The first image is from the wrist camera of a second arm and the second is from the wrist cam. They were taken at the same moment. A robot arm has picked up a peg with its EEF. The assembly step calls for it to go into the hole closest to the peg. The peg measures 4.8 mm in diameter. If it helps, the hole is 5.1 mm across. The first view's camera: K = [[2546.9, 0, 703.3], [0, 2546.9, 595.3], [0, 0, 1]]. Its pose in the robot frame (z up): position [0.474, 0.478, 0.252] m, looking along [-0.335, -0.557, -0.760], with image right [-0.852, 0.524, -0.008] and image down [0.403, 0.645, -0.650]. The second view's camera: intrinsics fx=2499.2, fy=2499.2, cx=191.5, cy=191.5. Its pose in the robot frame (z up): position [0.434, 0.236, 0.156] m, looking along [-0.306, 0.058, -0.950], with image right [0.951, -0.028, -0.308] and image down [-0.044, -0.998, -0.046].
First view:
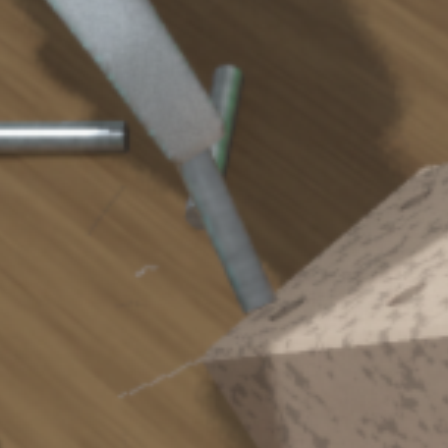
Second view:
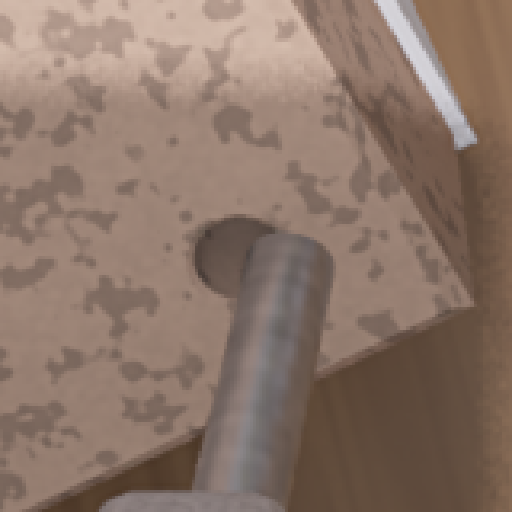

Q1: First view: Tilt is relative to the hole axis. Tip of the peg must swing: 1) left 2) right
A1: 2
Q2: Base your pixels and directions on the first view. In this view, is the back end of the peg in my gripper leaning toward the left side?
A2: No
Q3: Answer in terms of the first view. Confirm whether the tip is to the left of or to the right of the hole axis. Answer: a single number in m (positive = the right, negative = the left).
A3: -0.003
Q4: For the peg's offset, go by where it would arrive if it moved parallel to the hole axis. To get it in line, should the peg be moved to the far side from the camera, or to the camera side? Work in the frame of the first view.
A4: To the far side from the camera, 1 mm.
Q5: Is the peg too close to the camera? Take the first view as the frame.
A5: Yes.
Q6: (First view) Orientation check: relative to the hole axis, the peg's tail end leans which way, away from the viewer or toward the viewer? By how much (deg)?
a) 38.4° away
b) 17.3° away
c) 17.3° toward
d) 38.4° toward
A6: b
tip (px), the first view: (260, 307)
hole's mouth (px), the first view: (286, 307)
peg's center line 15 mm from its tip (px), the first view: (212, 199)
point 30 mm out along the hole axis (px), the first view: (161, 109)
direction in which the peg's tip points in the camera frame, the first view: [0.39, 0.91, 0.13]
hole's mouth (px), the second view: (240, 262)
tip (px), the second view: (290, 264)
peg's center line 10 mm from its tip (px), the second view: (260, 402)
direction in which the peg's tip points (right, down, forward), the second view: [0.18, -0.69, 0.71]
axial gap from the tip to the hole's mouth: 0.002 m
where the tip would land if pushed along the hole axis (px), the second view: (291, 245)
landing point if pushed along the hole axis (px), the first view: (269, 321)
